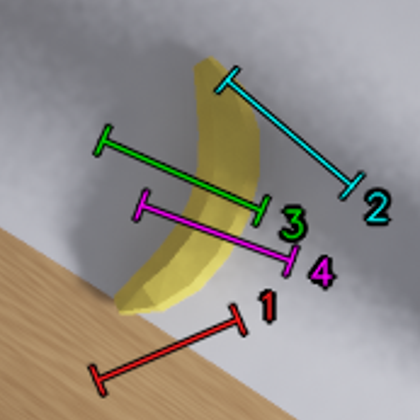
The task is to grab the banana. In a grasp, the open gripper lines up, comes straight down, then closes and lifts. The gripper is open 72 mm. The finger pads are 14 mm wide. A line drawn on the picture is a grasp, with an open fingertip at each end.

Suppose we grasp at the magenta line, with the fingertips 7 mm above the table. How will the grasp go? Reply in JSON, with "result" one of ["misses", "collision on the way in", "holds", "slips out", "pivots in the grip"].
{"result": "holds"}
